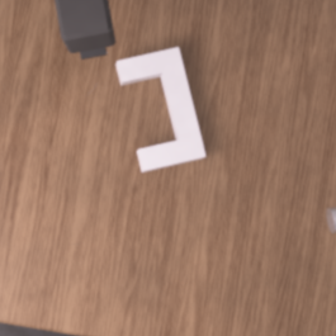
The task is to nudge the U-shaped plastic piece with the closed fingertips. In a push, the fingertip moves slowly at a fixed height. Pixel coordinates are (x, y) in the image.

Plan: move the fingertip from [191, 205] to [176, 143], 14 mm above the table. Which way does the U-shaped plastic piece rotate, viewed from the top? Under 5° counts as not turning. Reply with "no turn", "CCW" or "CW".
no turn
